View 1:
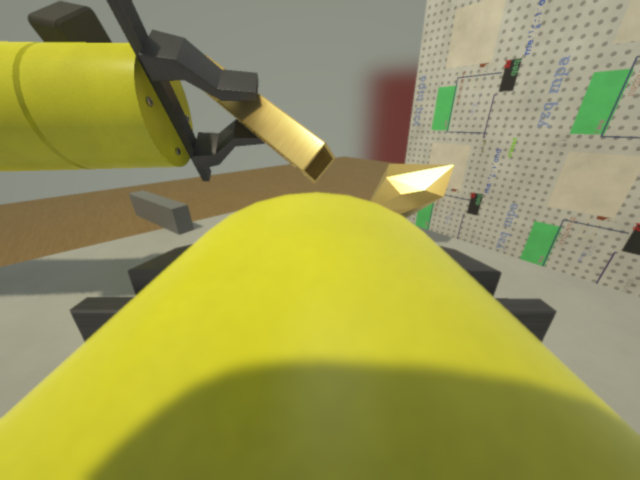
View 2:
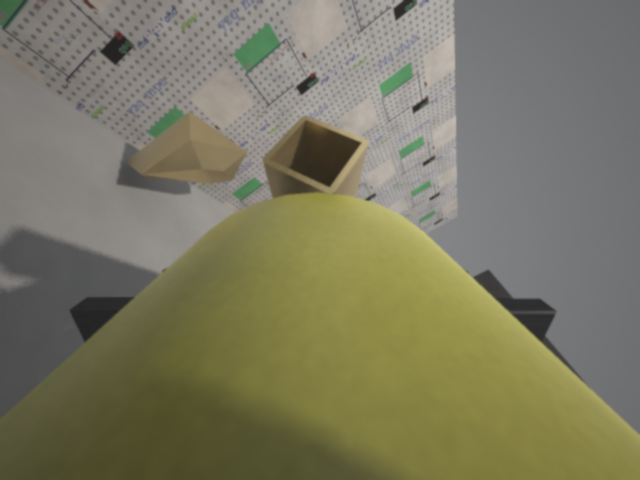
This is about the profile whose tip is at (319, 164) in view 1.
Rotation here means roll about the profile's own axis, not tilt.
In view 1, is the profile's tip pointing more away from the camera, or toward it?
toward

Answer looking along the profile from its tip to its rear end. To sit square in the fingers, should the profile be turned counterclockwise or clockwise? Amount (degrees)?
30° clockwise

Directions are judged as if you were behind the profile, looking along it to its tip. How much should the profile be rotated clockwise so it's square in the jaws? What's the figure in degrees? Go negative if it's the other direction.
-30

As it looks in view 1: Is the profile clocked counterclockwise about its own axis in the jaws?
yes

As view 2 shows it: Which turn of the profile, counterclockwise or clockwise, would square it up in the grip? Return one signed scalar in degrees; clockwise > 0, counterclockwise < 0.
-30
